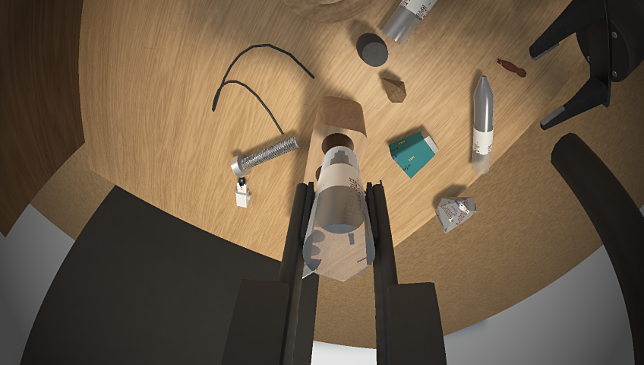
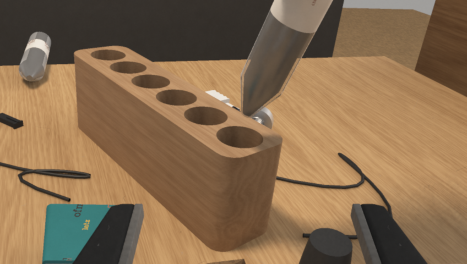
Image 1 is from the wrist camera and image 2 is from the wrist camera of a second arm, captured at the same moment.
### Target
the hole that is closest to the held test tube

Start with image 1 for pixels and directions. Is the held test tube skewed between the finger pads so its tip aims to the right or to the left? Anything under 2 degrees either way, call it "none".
none
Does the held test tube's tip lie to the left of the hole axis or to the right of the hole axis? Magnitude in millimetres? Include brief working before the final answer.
Tip at (340, 154), hole at (337, 147)
Gap along the axis ≈ 18.4 mm
Pushed straight in, it lands at (340, 143)
Its miss has a component of 2.9 px to the right
Scale that way ≈ 1.08 px/mm
Offset = 2.9 / 1.08 = 2.7 mm
=> right, 2.7 mm
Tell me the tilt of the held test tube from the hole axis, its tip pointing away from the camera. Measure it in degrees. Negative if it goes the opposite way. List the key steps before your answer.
If it were straight, the held test tube would be seen about 35° from end-on
It's seen about 16° from end-on
Its tail end leans 35 - 16 = 19° nearer to the camera, so its tip points further from the camera
=> 19
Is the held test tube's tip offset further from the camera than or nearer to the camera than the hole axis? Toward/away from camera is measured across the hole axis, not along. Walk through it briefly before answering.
Image 1: tip at (340, 154), hole at (337, 147)
Image 2: tip at (246, 114), hole at (239, 136)
Let g be the gap along the axis, d the offset away from image 1's camera, and s the offset to the right in image 1
s ≈ 2.7 mm
In image 1 it looks 6.2 mm out along the axis: 0.54 g + 0.84 d - 0.01 s = 6.2
In image 2 it looks 14.2 mm out along the axis: 0.89 g + 0.26 d - 0.38 s = 14.2
Solving: g = 18.4 mm, d = -4.4 mm
=> nearer
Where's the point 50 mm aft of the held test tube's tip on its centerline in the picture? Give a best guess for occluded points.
(340, 174)
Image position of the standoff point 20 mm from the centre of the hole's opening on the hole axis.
(337, 159)
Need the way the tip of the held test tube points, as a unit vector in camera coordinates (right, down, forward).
[0.07, -0.37, 0.92]
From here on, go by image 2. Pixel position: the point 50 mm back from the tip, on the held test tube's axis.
(280, 46)
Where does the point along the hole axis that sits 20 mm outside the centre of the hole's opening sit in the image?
(243, 108)
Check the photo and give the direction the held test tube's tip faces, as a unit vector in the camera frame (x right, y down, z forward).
[-0.35, 0.72, 0.59]
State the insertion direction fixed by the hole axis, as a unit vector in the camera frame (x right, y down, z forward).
[-0.10, 0.89, 0.45]
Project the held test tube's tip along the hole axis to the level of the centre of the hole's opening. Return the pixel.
(242, 140)
